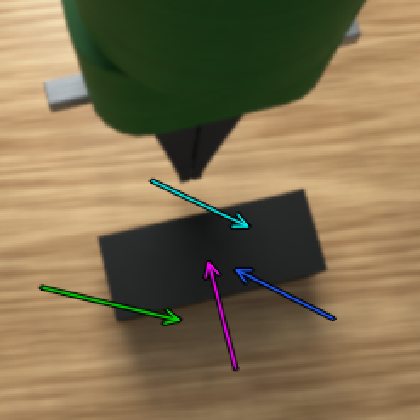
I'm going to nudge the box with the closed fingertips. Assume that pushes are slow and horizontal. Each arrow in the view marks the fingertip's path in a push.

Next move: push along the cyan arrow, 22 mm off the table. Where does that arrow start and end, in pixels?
From (152, 180) to (247, 226)

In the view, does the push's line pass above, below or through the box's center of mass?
Above it

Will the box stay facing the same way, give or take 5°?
No
